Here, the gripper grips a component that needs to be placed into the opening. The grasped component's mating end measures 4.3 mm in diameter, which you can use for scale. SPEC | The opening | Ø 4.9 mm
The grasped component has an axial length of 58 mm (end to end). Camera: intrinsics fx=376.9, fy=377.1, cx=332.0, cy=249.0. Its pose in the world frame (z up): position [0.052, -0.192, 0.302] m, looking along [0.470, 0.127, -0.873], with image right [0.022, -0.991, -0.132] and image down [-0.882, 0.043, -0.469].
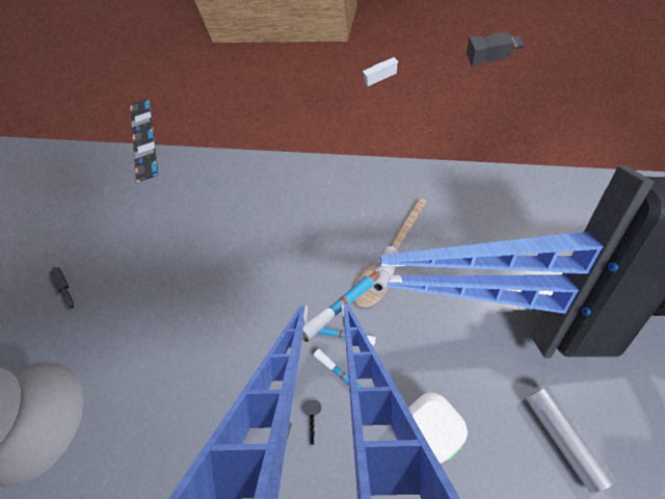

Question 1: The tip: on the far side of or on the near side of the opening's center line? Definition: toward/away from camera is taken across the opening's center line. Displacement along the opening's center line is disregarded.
near side

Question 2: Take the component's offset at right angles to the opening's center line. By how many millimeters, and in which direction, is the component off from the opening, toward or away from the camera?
9.9 mm toward the camera

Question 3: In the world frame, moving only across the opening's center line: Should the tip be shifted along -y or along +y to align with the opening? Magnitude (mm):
0.6 mm +y

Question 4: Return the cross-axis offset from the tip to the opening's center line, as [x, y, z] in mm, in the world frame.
[-4.8, 0.6, -9.0]

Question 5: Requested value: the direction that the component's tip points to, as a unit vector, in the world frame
[0.69, -0.58, -0.43]

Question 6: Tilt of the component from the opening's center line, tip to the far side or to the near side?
near side

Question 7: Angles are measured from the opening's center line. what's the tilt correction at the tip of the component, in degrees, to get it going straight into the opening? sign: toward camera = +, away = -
-5°

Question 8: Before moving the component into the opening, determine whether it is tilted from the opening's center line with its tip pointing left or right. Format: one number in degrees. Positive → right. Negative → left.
+21

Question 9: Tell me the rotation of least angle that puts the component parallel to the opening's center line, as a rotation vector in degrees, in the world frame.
[10, -2, 19]

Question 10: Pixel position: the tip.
[378, 273]

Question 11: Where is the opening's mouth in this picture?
[378, 287]

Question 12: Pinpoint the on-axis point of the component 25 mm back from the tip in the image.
[349, 297]

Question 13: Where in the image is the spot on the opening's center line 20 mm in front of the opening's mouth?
[369, 311]

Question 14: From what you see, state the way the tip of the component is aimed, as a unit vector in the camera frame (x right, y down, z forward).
[0.65, -0.43, 0.63]

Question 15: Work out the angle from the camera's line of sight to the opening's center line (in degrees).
41

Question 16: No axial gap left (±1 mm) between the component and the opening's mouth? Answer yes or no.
yes

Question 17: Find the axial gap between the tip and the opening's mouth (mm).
0.6

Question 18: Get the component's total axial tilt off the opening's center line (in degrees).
22
